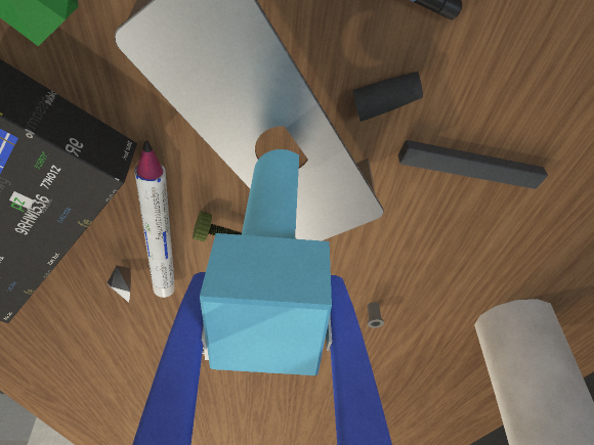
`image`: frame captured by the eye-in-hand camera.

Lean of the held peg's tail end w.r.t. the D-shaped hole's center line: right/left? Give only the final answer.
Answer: Left

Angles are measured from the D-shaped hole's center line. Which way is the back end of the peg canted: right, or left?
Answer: It's canted left.

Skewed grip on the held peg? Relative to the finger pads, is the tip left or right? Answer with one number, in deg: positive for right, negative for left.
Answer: 3

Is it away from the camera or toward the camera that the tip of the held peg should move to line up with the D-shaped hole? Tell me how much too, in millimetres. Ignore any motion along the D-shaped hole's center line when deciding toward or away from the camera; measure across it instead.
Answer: Toward, 5.4 mm

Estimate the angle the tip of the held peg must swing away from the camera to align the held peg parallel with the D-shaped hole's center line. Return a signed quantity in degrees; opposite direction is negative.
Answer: -9

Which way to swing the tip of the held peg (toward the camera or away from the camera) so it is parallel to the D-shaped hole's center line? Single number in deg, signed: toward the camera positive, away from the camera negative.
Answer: 9

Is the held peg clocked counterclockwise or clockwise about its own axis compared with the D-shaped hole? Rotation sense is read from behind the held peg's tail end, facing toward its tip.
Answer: Clockwise

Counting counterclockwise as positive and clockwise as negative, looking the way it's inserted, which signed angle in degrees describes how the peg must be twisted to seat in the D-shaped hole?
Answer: 35°
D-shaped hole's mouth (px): (282, 150)
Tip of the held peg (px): (281, 175)
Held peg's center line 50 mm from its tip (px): (274, 250)
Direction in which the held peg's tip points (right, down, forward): [0.03, -0.71, 0.70]
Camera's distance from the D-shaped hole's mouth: 19.4 cm
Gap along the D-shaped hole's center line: 10.0 mm
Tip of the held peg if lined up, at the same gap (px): (282, 165)
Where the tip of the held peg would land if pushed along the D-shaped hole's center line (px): (281, 160)
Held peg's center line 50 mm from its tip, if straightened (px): (281, 265)
